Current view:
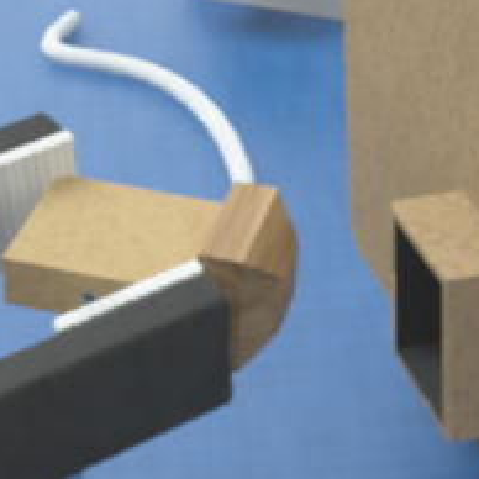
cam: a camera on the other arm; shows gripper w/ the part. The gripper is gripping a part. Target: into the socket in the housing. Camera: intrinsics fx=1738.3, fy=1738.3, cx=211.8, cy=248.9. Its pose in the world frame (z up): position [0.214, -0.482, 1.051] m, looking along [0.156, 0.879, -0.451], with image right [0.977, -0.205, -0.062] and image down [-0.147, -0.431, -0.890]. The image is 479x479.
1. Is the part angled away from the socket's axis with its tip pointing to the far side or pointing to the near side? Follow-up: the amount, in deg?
near side, 21°
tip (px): (289, 285)

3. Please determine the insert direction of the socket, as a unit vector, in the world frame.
[1.00, 0.00, 0.00]
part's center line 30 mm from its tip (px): (68, 243)

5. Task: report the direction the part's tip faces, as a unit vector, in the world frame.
[0.88, -0.46, -0.13]
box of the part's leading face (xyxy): [279, 239, 299, 332]

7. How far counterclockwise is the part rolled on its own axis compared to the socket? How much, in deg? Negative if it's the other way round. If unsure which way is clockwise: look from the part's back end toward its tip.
-9
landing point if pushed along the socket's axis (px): (397, 269)
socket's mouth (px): (418, 319)

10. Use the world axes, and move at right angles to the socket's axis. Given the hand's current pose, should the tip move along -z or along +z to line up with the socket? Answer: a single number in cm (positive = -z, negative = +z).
+0.3
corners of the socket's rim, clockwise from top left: (393, 216), (443, 285), (443, 427), (395, 349)
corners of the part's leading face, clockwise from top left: (299, 239), (295, 293), (279, 332), (282, 277)
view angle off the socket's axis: 75°
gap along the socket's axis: 1.4 cm
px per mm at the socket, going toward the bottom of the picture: 7.9

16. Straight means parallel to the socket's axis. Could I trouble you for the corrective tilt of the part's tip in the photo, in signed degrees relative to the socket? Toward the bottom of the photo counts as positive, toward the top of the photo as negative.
-20°

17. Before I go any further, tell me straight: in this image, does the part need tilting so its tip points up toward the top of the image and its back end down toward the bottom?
Yes

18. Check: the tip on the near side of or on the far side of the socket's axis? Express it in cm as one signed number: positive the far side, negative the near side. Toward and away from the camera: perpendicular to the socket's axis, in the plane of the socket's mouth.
+0.6
